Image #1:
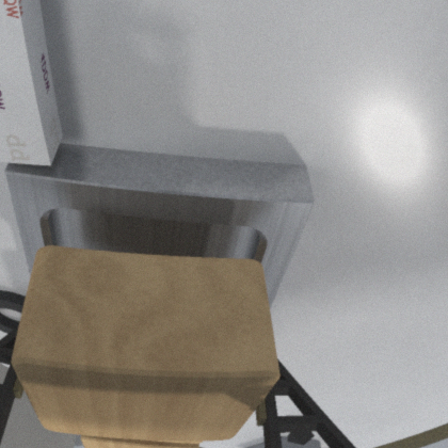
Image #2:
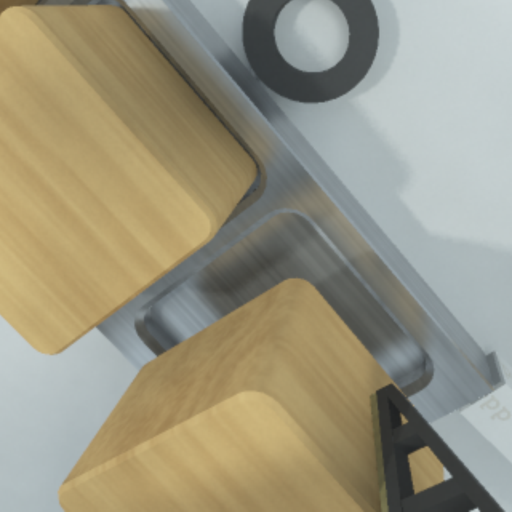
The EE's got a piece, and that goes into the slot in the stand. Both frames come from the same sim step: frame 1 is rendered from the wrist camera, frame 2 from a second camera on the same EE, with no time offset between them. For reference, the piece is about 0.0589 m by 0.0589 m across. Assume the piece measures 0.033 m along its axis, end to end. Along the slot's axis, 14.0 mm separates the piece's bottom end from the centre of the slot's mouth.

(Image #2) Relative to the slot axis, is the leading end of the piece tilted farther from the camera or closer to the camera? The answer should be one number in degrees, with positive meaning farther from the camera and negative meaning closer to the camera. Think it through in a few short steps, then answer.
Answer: Leading end at x=285, y=405
20 mm back along its center line: x=262, y=484
If it were straight, that would be at x=266, y=482
The difference has a component of 3.4 px farther from the camera
At about 3.42 px/mm, that's 3.4 / 3.42 = 1.0 mm
Its rear end leans asin(1.0 / 20) = 3° that way, so its leading end points closer to the camera
Answer: -3
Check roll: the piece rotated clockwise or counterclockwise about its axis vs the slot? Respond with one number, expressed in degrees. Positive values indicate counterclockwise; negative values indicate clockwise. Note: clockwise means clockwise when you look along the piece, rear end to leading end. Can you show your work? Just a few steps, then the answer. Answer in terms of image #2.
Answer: Across its leading end, its midline runs from x=214, y=325 to x=352, y=480
Matched to the slot, that would run from x=211, y=326 to x=354, y=479
So it's rolled about 2° clockwise
Answer: -2
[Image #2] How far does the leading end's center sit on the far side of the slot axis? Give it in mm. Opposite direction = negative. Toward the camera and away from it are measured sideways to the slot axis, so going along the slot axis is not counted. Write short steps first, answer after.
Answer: Image #2: leading end at x=285, y=405, slot at x=279, y=347
Image #1: leading end at x=145, y=310, slot at x=149, y=284
Let g be the gap along the axis, d the offset away from image #2's camera, and s the offset to the right in image #2
s ≈ 5.6 mm
In image #2 it looks 12.2 mm out along the axis: 0.67 g + 0.74 d - 0.02 s = 12.2
In image #1 it looks 8.0 mm out along the axis: 0.84 g - 0.34 d - 0.43 s = 8.0
Solving: g = 14.0 mm, d = 4.0 mm
Answer: 4.0
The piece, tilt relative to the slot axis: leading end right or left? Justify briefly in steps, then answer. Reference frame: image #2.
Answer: Leading end at x=285, y=405
20 mm back along its center line: x=262, y=484
If it were straight, that would be at x=266, y=482
The difference has a component of 3.3 px left
At about 4.64 px/mm, that's 3.3 / 4.64 = 0.7 mm
Its rear end leans asin(0.7 / 20) = 2° that way, so its leading end points right
Answer: right
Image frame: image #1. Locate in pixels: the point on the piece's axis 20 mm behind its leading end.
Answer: x=143, y=370
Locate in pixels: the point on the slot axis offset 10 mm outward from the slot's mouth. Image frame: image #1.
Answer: x=146, y=310
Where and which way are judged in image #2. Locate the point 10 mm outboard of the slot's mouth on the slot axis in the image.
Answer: x=271, y=374
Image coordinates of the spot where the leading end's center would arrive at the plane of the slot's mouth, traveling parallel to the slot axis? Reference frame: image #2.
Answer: x=295, y=364
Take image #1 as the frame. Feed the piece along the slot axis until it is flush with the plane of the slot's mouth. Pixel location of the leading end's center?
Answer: x=149, y=272
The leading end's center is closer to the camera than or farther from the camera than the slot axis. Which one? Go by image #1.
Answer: closer
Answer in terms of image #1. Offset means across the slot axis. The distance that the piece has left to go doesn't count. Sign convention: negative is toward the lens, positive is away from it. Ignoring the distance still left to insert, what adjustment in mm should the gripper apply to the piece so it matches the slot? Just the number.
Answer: 6.8
